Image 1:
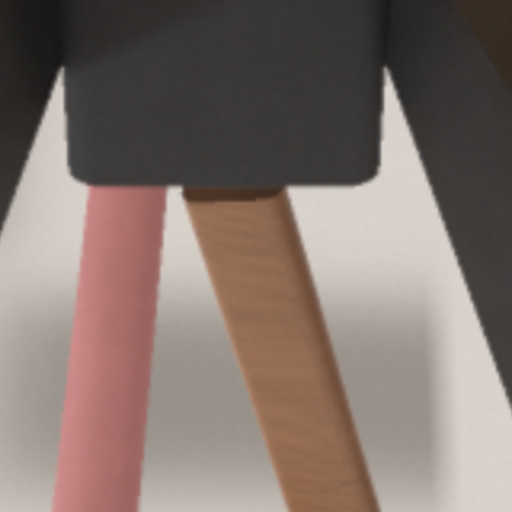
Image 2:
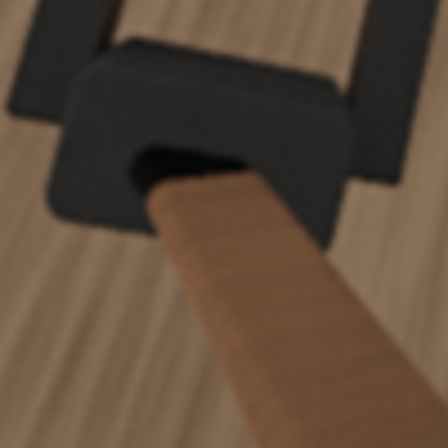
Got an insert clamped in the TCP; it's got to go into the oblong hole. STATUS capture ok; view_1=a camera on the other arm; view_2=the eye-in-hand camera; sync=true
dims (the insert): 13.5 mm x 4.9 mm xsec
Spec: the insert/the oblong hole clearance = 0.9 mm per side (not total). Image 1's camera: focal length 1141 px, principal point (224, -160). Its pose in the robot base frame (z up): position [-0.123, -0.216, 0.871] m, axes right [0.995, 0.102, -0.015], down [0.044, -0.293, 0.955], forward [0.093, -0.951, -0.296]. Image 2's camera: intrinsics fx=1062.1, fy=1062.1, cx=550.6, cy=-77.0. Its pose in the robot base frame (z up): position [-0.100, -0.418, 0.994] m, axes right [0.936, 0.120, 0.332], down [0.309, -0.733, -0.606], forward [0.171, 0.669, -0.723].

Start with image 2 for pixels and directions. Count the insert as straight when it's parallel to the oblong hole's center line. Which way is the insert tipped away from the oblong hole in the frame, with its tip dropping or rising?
rising
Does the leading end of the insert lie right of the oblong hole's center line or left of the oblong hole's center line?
right
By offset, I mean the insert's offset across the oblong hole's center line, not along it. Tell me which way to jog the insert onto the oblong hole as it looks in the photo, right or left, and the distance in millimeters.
Left, 2.3 millimeters
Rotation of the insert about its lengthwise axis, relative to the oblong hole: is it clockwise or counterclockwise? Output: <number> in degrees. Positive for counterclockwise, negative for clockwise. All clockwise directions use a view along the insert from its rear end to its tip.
13.6
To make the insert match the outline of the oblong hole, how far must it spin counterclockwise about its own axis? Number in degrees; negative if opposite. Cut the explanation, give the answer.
-13.6
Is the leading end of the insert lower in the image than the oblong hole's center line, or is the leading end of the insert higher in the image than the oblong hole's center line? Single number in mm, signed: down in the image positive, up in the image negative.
0.4
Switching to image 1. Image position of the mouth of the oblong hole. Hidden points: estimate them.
(213, 128)
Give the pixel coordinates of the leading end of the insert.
(232, 187)
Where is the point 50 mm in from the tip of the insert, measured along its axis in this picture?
(320, 467)
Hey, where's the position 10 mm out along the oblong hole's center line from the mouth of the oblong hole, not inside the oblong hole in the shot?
(214, 196)
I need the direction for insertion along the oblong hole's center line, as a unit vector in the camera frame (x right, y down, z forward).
[0.00, -0.93, -0.37]
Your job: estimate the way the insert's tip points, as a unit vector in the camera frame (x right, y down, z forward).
[-0.25, -0.90, -0.37]
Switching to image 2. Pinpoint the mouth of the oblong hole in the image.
(193, 178)
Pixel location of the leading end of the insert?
(208, 198)
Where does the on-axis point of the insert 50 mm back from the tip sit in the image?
(335, 397)
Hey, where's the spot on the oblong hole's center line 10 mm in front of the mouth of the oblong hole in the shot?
(187, 198)
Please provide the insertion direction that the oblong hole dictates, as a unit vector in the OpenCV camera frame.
[-0.26, -0.01, 0.97]
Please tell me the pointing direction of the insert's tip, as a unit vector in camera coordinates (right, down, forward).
[-0.48, -0.08, 0.88]
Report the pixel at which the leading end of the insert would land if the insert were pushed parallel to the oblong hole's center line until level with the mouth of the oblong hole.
(212, 180)
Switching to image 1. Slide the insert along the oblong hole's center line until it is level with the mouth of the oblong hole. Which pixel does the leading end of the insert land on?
(232, 129)
